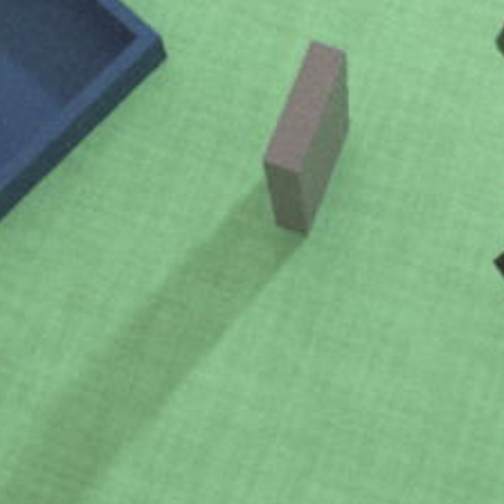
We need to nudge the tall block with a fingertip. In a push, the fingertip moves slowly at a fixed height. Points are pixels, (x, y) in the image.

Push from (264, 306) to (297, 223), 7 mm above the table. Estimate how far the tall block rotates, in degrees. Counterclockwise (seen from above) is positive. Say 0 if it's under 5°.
0
